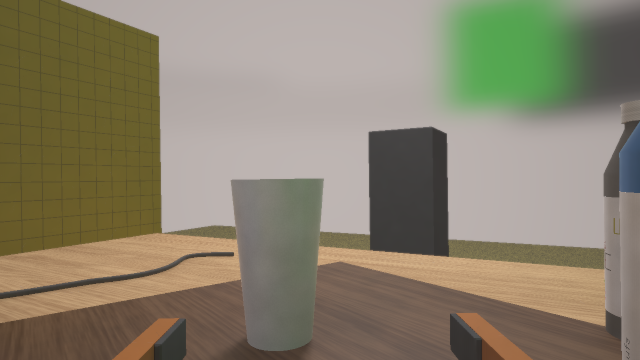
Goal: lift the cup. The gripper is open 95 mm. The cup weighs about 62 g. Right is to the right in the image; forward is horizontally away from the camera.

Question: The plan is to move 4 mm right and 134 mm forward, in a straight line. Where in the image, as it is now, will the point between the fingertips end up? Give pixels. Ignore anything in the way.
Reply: [324, 258]

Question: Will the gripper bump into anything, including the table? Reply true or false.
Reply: true
